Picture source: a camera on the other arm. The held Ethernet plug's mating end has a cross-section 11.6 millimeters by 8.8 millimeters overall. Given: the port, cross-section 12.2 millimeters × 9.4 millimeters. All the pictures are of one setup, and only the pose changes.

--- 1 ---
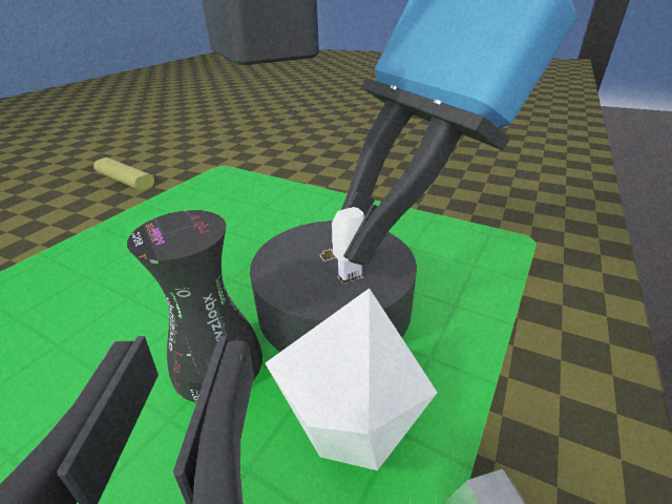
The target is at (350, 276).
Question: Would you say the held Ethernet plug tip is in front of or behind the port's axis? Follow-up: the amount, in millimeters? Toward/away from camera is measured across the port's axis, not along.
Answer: 0.0 mm

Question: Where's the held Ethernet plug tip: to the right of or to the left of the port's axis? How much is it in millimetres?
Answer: 0.0 mm

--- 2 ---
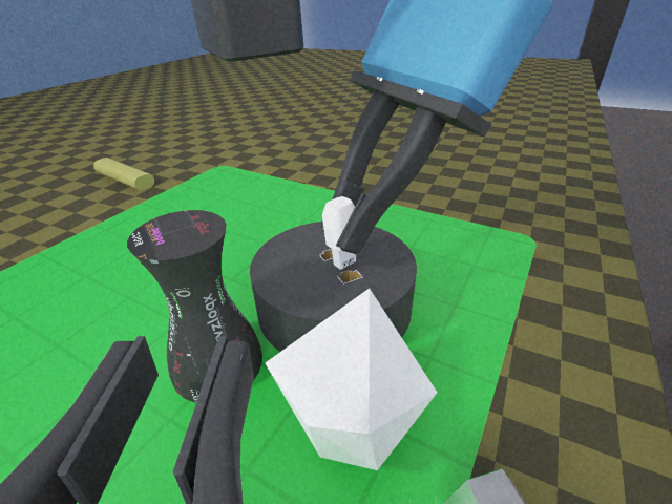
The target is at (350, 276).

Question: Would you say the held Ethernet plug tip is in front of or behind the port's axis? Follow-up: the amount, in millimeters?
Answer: Behind, 8.7 mm

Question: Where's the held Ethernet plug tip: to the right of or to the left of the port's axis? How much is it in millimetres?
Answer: Left, 2.9 mm

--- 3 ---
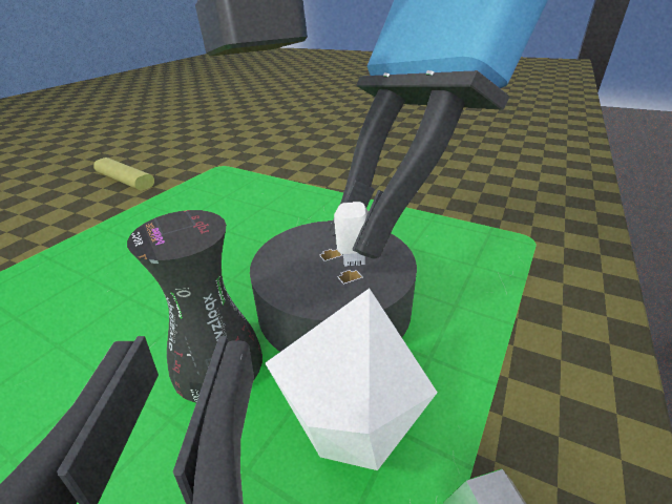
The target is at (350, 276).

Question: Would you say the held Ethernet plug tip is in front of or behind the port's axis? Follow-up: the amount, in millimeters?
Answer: Behind, 1.0 mm

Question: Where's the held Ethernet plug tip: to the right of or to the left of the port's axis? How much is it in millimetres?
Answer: Right, 2.3 mm

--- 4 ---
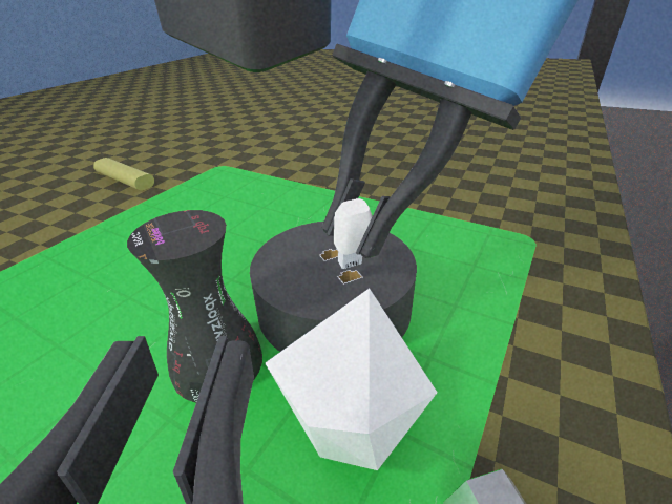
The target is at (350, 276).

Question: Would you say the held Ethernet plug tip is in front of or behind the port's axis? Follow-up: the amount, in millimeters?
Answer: In front, 1.4 mm

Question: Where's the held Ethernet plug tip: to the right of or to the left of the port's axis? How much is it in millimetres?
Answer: Left, 0.2 mm

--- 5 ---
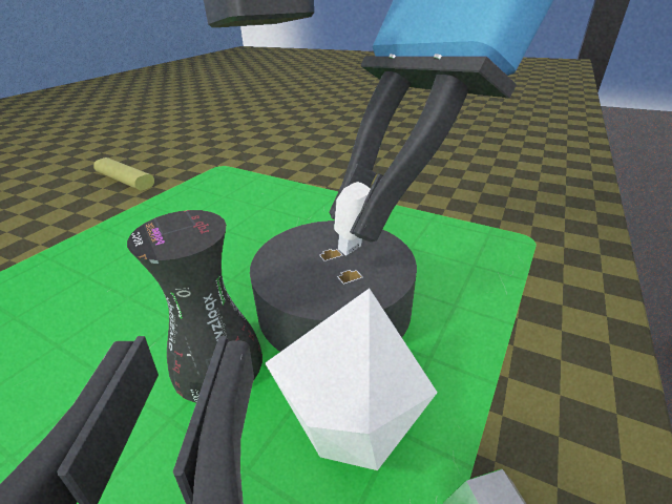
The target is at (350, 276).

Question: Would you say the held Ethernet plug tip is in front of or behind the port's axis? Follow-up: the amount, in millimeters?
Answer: Behind, 4.1 mm

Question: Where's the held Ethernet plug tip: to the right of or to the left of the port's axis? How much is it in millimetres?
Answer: Left, 0.3 mm

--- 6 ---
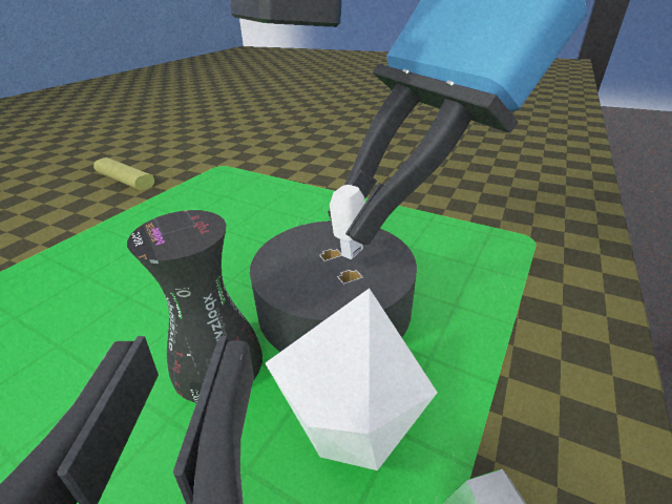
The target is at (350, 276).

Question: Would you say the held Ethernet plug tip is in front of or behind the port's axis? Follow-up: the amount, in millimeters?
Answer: Behind, 8.3 mm

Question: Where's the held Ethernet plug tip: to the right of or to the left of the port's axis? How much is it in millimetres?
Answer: Right, 1.5 mm

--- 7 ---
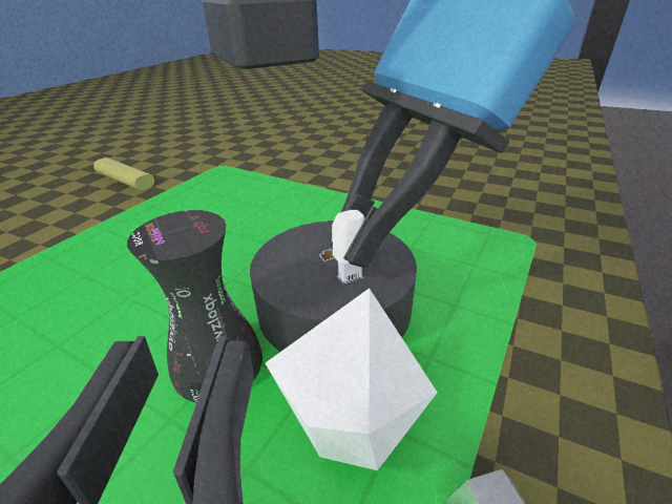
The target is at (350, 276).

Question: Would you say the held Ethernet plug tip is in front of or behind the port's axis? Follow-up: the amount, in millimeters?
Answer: Behind, 0.1 mm

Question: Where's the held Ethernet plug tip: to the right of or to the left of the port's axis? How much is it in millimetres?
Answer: 0.0 mm

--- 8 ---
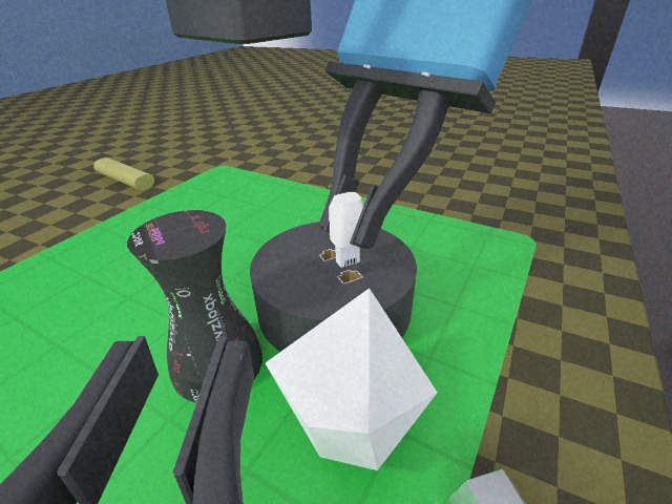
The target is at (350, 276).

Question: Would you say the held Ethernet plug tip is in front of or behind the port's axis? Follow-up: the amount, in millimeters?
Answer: Behind, 0.7 mm

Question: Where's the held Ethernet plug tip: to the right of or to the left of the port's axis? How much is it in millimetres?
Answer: Left, 1.3 mm
